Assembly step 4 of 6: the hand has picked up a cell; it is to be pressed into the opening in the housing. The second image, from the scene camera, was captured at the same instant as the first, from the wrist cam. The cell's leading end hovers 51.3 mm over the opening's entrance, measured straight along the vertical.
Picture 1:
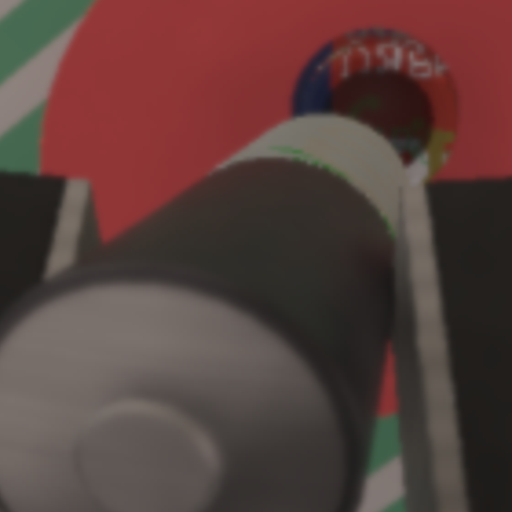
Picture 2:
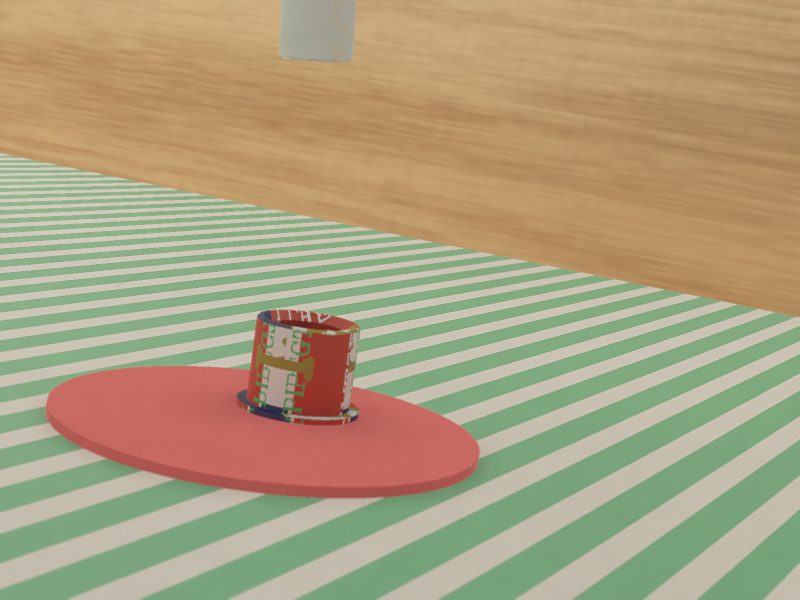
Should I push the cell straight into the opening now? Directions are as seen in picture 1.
No. Swing the cell's back end 5.0 degrees right, pivoting on its tip. Shift the cell 5.9 mm right and 0.9 mm toward the top of the picture. Then slide it straight in.
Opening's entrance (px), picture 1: [378, 122]
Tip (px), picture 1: [322, 198]
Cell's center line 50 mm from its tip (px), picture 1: [153, 453]
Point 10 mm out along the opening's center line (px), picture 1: [380, 131]
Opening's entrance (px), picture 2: [309, 320]
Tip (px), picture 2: [315, 59]
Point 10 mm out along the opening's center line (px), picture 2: [315, 271]
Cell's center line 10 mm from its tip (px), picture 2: [318, 6]
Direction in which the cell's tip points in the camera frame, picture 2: [-0.06, 0.98, 0.20]
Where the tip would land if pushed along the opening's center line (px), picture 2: [282, 319]
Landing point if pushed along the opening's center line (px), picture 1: [332, 129]

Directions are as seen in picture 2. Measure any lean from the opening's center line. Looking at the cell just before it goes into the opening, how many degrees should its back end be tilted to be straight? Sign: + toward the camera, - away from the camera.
-2.0°
